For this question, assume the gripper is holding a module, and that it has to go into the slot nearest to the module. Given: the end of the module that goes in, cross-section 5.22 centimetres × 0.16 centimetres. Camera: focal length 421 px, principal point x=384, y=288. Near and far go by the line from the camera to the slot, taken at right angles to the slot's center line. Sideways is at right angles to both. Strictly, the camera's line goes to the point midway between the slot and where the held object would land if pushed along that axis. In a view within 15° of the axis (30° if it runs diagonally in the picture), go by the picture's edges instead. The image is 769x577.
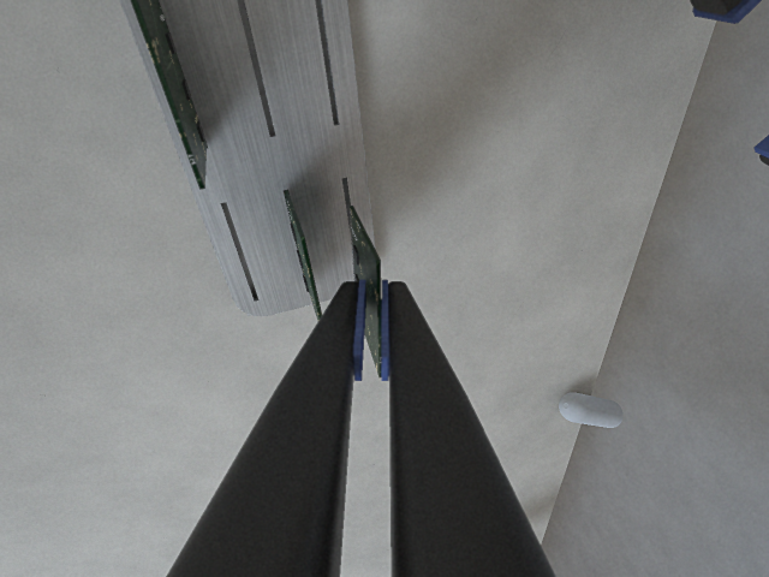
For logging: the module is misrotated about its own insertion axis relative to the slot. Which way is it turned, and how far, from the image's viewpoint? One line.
clockwise 5 degrees
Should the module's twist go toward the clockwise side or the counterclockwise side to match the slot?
counterclockwise
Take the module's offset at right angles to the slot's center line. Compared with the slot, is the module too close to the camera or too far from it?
Too far
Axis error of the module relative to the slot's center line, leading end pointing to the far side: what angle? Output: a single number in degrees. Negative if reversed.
4
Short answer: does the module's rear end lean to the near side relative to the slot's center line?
Yes
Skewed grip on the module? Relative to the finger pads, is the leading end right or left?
Left
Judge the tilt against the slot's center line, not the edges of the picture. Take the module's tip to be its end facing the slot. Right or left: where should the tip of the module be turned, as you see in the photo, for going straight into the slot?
left
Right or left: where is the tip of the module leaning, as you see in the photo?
right
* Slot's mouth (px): x=352, y=230
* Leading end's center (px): x=354, y=260
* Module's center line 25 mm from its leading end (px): x=365, y=288
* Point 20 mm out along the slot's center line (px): x=363, y=249
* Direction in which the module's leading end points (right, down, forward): [-0.24, -0.52, 0.82]
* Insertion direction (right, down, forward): [-0.31, -0.55, 0.77]
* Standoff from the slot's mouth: 18.4 mm
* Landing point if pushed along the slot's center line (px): x=344, y=241
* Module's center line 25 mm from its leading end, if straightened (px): x=370, y=290
